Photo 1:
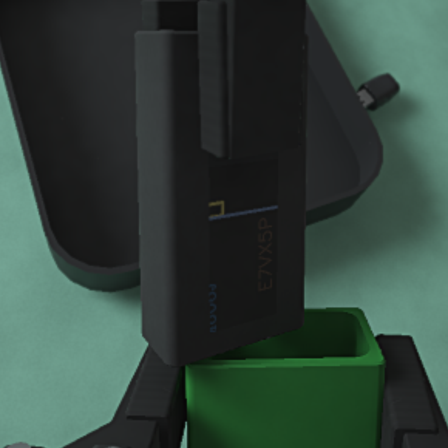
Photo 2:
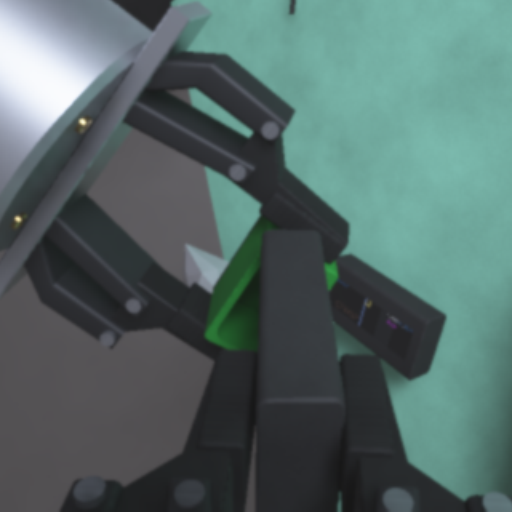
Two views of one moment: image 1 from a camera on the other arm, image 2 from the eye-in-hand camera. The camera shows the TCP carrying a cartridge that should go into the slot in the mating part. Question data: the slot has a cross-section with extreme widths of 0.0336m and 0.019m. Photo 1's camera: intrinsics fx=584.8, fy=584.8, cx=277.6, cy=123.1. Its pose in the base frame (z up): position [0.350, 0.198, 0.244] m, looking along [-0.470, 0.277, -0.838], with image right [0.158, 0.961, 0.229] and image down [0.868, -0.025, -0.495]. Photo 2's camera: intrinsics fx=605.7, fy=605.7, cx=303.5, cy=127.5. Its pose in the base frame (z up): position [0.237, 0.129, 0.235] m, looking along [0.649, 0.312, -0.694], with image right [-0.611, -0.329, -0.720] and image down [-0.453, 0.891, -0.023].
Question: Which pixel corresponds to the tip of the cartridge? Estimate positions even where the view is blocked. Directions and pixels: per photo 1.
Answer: (224, 330)
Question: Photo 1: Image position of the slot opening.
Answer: (283, 333)
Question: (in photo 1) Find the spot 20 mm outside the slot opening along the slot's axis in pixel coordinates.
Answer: (284, 240)
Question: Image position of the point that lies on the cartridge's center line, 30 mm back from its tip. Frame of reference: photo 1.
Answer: (224, 186)
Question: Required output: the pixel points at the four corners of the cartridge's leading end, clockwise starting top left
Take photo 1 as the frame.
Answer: (141, 334), (266, 300), (304, 326), (171, 369)
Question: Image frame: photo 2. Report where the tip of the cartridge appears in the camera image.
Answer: (289, 277)
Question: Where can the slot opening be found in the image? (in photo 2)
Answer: (270, 307)
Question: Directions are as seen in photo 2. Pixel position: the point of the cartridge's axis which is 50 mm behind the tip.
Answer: (296, 422)
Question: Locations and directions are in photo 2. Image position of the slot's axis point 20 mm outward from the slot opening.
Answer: (268, 356)
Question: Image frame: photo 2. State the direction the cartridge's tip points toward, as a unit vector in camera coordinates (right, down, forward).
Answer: [-0.05, -0.34, 0.94]
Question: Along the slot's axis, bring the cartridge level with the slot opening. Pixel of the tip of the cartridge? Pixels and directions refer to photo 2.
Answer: (289, 275)
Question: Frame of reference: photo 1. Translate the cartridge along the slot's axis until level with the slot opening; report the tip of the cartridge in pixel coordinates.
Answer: (224, 336)
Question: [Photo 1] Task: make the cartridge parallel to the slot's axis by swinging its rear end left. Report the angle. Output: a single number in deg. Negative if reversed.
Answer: -0.4
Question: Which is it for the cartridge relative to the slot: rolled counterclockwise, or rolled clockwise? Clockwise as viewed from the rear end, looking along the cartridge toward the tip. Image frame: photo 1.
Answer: Counterclockwise
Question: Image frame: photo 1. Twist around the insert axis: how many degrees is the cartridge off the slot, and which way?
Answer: 29.6°, counterclockwise
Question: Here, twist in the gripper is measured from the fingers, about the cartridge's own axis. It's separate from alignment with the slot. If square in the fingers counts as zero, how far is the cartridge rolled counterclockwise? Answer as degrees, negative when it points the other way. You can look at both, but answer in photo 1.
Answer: -0.1
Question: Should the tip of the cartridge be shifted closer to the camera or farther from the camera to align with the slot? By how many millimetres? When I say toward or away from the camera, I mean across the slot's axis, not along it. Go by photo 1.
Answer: Farther, 1.2 mm
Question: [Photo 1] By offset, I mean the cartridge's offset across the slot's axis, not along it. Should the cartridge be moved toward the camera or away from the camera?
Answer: away from the camera
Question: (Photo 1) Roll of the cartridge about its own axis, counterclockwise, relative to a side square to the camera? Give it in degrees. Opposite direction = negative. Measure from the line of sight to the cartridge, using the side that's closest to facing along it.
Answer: 28.1
